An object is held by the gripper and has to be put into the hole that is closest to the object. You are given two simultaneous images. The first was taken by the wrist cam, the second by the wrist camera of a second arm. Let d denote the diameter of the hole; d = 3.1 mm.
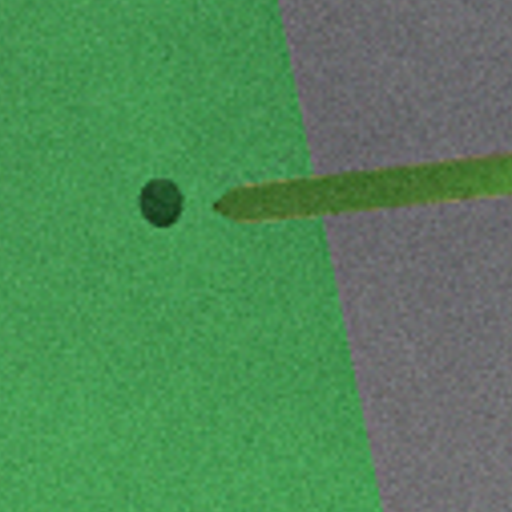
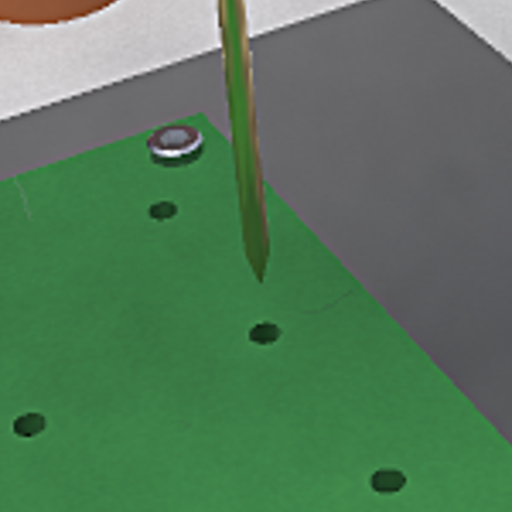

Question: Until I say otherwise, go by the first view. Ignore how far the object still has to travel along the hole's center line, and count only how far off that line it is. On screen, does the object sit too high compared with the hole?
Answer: No
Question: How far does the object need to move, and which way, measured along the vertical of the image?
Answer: 0.7 mm toward the top
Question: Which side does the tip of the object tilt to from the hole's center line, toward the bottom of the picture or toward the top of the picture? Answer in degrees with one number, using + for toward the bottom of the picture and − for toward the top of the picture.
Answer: -1
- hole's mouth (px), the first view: [161, 202]
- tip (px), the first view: [213, 207]
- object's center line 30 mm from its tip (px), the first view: [494, 175]
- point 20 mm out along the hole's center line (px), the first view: [325, 178]
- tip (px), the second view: [260, 281]
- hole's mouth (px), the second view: [264, 333]
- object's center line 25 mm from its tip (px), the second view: [235, 47]
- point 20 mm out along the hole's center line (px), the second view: [243, 156]
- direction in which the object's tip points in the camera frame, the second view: [0.06, 0.80, 0.60]
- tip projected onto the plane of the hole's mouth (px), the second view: [267, 338]
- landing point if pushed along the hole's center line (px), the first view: [162, 214]
